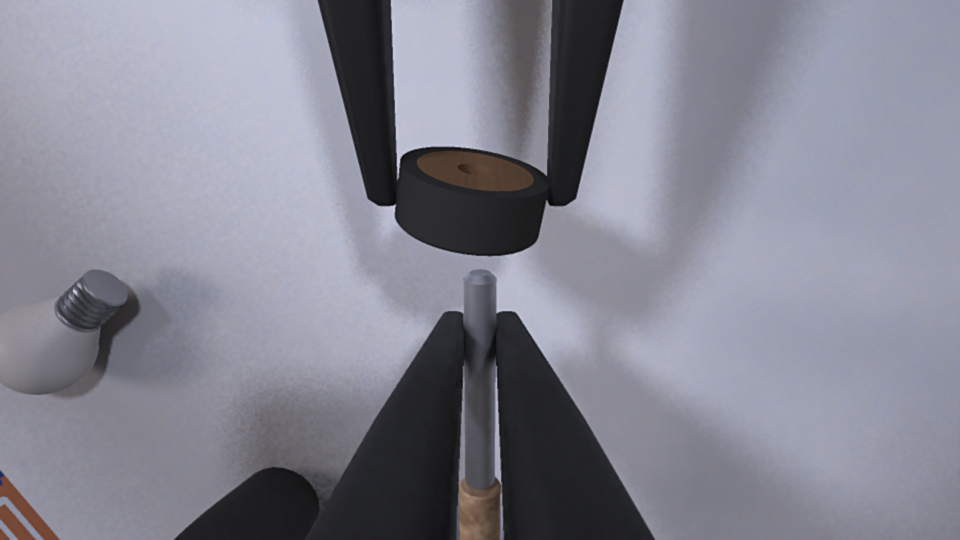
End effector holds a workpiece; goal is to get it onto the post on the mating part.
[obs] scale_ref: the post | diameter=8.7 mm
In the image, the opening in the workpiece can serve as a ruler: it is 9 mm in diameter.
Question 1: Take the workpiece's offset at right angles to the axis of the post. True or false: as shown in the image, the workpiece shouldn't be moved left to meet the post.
True
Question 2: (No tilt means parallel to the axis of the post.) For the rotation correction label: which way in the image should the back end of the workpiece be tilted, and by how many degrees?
Left, 9°
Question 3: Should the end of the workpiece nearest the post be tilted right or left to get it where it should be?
right
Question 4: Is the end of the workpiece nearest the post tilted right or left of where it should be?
left
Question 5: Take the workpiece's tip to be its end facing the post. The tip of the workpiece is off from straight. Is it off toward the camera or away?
away
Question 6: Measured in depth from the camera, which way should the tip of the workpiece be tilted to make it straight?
Toward the camera
